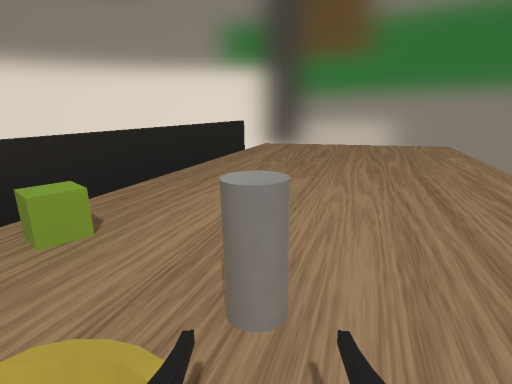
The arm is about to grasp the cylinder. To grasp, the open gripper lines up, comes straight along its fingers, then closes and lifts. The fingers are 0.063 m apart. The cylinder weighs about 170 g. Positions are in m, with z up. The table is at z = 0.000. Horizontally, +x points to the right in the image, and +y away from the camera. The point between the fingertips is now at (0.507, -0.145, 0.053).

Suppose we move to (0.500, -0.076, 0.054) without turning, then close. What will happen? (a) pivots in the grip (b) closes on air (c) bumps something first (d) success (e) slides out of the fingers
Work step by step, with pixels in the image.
Open fingertips: (203, 259) and (298, 259)
Their height above the table: 0.054 m
Way in: clear.
The fingers overlap it by 0.003 m from their tips.
They meet a corner or a slope.
That's too steep for friction to hold.
Answer: e
